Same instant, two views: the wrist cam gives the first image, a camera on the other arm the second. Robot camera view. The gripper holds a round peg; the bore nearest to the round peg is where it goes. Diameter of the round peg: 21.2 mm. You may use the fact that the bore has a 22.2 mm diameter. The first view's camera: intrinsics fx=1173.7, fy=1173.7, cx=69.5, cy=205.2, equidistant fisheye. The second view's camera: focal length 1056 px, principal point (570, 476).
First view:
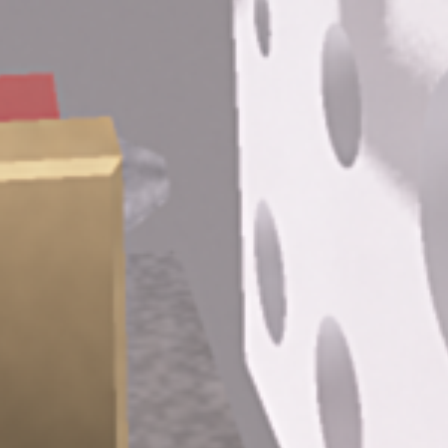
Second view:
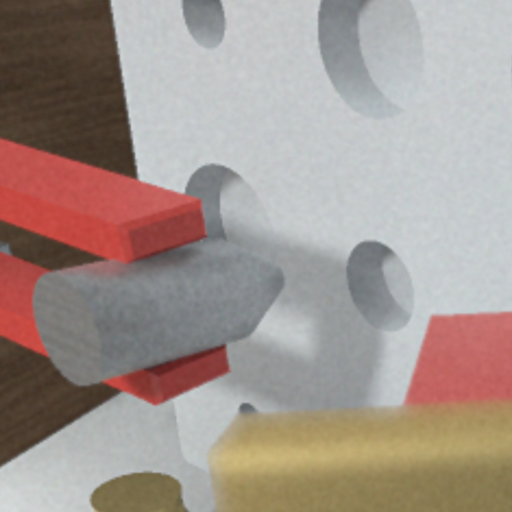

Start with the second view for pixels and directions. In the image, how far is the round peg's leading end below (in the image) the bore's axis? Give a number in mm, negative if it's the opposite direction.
-9.5
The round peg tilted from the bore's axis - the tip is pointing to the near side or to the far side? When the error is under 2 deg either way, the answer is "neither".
neither
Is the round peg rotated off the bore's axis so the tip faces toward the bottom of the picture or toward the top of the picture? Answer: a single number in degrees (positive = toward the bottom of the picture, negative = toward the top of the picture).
3
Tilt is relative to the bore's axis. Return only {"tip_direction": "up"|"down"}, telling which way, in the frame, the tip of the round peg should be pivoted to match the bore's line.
{"tip_direction": "up"}
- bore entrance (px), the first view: (340, 95)
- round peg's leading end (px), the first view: (165, 177)
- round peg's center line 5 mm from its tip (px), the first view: (131, 182)
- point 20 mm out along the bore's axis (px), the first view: (209, 107)
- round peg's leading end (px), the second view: (274, 277)
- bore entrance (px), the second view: (379, 286)
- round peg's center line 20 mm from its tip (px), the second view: (196, 297)
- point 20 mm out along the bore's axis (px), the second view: (316, 309)
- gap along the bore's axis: 27.7 mm
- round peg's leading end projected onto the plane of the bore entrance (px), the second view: (366, 247)
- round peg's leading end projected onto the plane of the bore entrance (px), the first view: (347, 158)
